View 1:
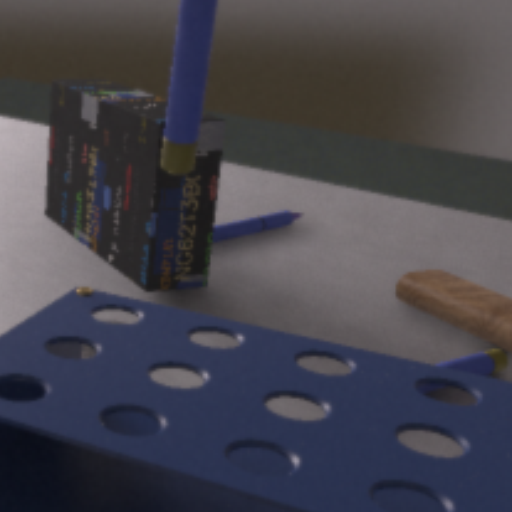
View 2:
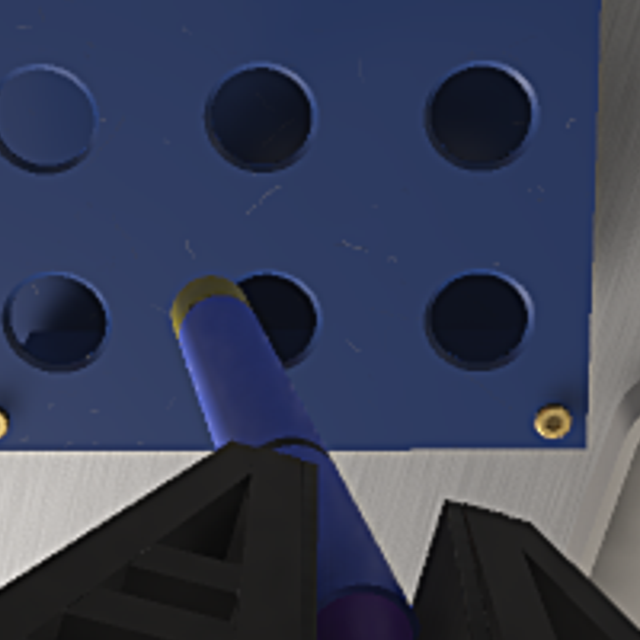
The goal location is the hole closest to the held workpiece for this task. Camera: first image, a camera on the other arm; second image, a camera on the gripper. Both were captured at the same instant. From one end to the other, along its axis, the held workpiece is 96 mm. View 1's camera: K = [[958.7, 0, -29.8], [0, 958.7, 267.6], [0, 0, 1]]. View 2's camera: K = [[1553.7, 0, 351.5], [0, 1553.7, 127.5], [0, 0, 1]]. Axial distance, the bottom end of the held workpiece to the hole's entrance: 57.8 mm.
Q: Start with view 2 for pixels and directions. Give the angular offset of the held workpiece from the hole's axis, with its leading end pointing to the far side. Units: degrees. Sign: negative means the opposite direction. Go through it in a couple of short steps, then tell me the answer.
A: Leading end at [208, 310]
50 mm back along its center line: [280, 473]
If it were straight, that would be at [144, 543]
The difference has a component of 91.5 px to the near side
At about 10.6 px/mm, that's 91.5 / 10.6 = 8.6 mm
Its tail end leans asin(8.6 / 50) = 10° that way, so its leading end points to the far side
Final answer: 10
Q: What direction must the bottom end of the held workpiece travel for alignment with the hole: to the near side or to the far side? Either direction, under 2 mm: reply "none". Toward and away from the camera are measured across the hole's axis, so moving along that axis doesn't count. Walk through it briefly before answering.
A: View 2: leading end at [208, 310], hole at [261, 118]
View 1: leading end at [177, 168], hole at [177, 374]
Let g be the gap along the axis, d the offset away from view 2's camera, and s the offset to the right in view 2
s ≈ 0.2 mm
In view 2 it looks 22.9 mm out along the axis: 0.28 g + 0.96 d = 22.9
In view 1 it looks 54.2 mm out along the axis: 0.91 g + 0.23 d - 0.34 s = 54.2
Solving: g = 57.9 mm, d = 7.0 mm
Final answer: Near side
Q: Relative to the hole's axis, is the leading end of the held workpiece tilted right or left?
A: Left
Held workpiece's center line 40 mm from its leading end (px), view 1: [196, 22]
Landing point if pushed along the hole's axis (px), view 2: [250, 160]
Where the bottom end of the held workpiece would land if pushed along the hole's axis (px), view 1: [157, 366]
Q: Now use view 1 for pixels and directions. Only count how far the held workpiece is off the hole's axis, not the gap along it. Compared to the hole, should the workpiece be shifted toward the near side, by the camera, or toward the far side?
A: Toward the near side, 3.8 mm.
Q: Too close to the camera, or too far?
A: Too far.
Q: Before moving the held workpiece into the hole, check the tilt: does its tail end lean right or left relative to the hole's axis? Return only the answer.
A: Right
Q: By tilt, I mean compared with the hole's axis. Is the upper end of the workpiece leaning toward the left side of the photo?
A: No
